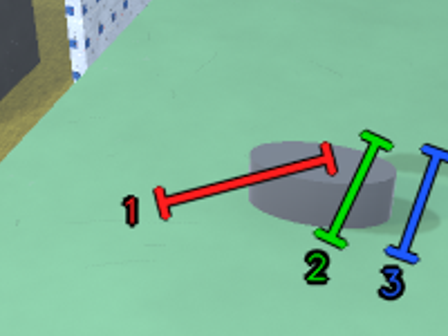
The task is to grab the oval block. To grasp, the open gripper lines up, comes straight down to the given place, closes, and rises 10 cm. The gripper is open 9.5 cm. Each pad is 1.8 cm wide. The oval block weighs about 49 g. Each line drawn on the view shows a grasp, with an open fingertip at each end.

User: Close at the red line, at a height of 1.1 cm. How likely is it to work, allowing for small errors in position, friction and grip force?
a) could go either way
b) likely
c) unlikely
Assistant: c
